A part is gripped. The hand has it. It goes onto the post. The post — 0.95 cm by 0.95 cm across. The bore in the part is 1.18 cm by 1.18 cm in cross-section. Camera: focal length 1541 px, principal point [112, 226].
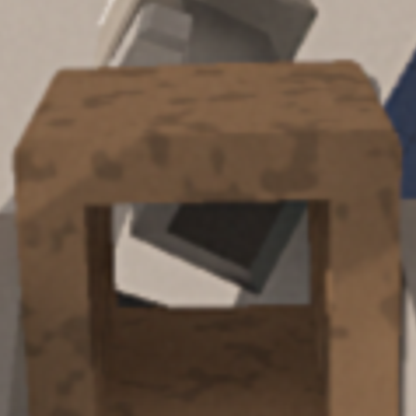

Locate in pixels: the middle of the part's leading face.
[210, 213]

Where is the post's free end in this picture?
[228, 211]

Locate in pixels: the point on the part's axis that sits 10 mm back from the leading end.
[209, 263]

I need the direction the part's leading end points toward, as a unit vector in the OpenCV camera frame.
[0.06, -0.28, 0.96]

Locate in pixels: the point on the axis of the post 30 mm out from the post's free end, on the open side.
[258, 393]

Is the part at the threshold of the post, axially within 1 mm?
No

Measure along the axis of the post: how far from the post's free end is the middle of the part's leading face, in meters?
0.0046 m

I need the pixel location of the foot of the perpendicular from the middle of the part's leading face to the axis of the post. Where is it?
[231, 232]

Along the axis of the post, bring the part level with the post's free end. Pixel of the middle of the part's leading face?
[207, 193]

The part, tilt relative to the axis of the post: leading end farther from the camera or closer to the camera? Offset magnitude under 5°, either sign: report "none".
none

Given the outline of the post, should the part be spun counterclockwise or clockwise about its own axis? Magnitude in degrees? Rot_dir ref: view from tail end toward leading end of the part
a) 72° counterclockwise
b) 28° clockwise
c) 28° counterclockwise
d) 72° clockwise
b

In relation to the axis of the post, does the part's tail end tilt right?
No

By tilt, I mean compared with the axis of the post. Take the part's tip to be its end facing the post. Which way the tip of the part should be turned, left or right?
It should be turned to the left.

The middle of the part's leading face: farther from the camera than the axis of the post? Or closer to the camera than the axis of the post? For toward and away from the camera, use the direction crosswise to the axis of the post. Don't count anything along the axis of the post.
Closer

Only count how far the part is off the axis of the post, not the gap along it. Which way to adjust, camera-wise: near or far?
Far.
